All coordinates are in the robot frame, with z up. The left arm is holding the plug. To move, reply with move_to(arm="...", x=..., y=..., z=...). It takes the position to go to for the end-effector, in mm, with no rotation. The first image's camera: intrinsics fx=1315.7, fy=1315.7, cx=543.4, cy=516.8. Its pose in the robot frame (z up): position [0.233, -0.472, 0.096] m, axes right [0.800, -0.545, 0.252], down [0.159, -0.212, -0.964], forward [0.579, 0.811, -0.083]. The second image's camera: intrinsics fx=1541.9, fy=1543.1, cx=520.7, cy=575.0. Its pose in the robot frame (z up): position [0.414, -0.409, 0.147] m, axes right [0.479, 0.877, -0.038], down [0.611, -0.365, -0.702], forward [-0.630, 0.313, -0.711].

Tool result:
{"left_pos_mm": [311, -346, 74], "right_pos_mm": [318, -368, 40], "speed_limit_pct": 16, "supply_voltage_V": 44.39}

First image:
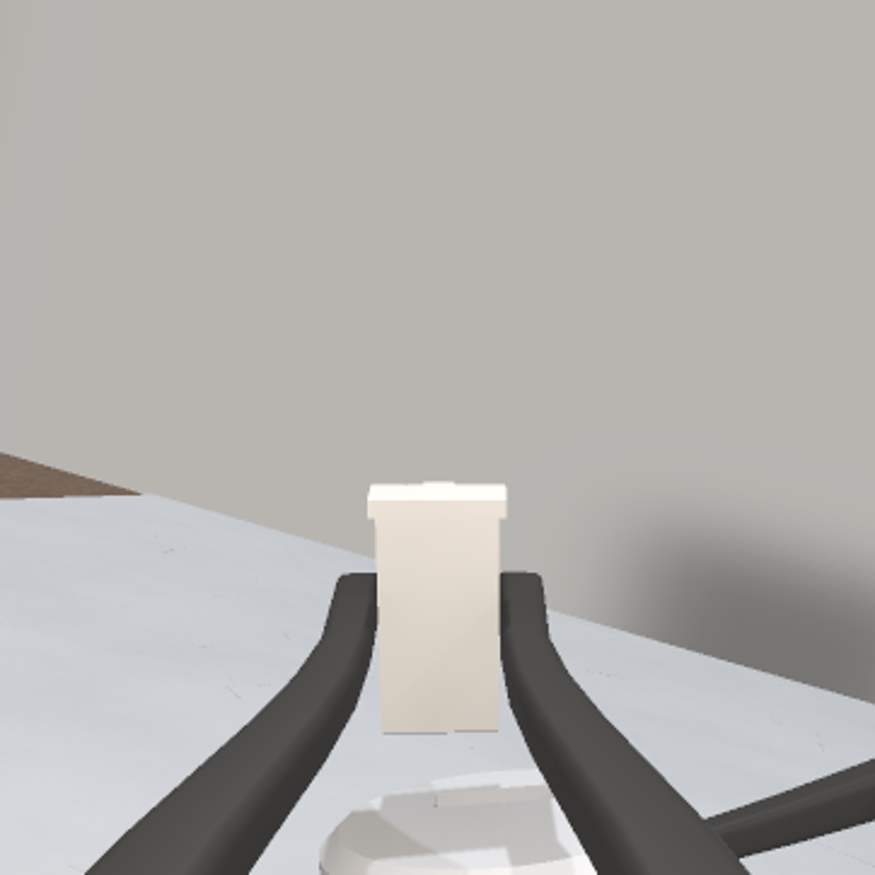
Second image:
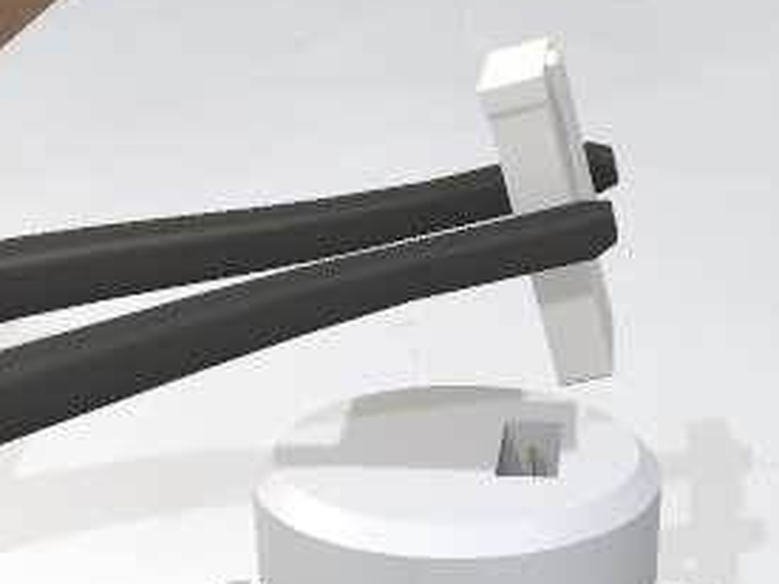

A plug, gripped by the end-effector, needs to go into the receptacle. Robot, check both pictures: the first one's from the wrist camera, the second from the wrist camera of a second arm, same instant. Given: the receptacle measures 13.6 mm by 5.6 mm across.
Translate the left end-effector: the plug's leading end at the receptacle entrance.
move_to(arm="left", x=315, y=-355, z=69)
